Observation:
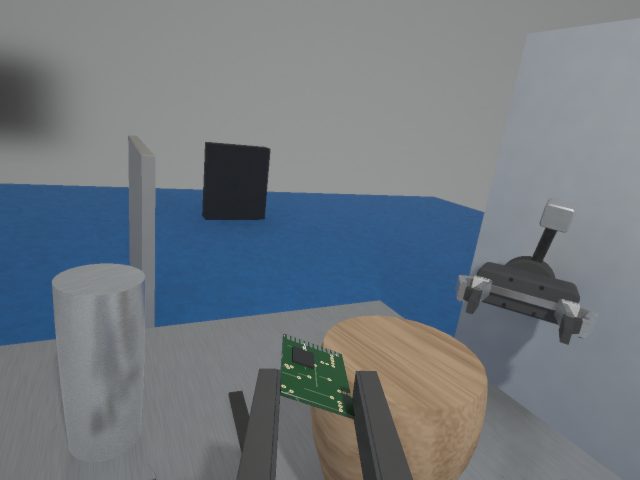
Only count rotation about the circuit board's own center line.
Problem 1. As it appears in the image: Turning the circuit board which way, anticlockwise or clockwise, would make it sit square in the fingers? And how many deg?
anticlockwise, 19.1 degrees
